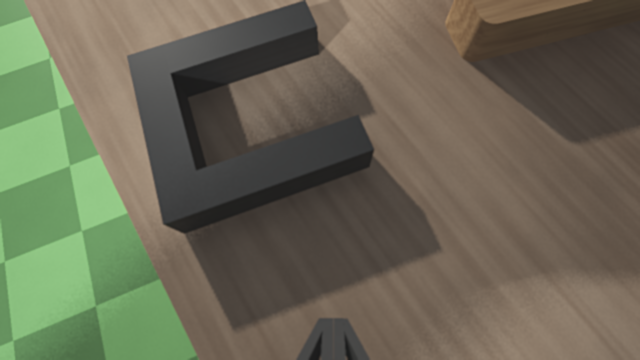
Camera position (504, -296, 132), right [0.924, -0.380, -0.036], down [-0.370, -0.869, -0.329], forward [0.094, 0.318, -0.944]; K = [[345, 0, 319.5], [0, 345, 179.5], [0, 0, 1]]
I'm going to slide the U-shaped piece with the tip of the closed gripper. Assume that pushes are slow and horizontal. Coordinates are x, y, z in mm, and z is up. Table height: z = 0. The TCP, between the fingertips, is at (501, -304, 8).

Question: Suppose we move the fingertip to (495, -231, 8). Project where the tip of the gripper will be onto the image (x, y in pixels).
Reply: (248, 148)

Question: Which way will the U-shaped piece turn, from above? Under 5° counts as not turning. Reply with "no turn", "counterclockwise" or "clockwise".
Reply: no turn
